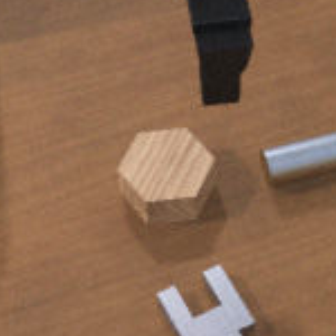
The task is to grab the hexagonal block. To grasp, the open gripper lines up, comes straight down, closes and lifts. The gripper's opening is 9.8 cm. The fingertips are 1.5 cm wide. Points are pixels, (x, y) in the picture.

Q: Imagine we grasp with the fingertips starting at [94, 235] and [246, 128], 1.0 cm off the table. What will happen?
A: It's held firmly, and lifts cleanly.
